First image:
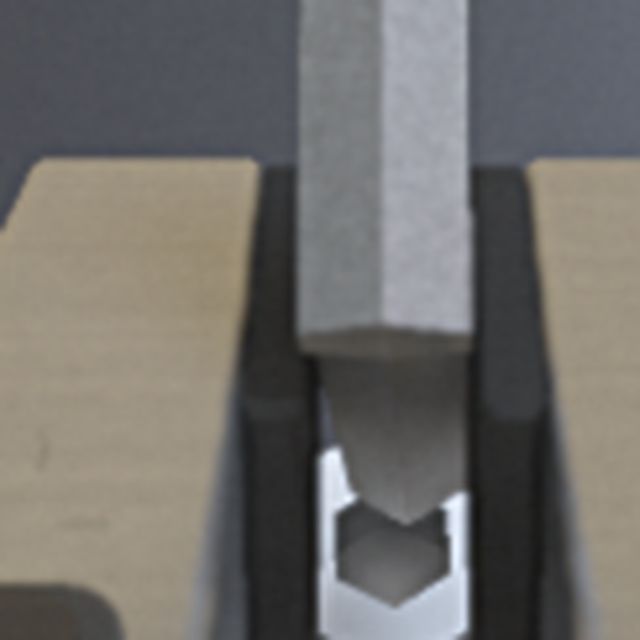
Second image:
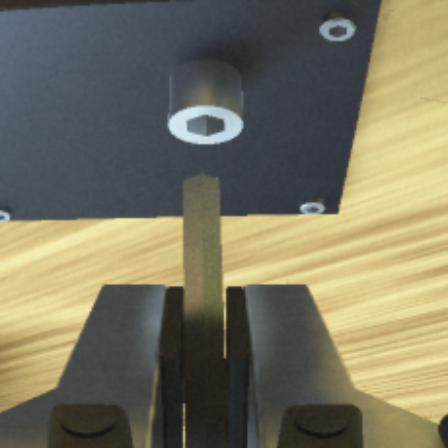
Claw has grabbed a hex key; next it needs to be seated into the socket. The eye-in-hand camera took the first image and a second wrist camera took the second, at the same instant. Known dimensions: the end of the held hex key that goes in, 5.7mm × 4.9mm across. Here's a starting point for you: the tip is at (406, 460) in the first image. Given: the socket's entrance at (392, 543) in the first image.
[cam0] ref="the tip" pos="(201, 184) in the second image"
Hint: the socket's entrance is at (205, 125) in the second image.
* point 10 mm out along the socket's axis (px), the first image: (391, 478)
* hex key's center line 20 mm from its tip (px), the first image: (398, 378)
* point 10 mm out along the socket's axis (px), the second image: (205, 189)
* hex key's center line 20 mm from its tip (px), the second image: (203, 313)
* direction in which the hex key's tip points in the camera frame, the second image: [-0.02, -0.85, 0.52]
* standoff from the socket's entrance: 8.6 mm
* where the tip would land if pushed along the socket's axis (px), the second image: (201, 130)
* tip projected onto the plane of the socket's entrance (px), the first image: (405, 517)

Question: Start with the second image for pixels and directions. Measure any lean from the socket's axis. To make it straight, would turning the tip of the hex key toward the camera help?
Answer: Yes

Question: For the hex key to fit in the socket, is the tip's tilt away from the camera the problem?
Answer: Yes

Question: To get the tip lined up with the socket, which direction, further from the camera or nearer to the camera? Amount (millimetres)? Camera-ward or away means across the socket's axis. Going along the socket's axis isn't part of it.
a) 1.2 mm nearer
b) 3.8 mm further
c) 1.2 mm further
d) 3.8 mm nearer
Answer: a

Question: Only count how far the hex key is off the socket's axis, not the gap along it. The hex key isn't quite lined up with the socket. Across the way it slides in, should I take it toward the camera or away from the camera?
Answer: toward

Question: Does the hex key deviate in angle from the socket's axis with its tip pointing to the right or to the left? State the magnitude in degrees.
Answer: 1 degree left

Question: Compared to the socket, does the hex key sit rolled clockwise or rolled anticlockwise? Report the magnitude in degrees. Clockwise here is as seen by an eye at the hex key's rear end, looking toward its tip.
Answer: 3 degrees clockwise
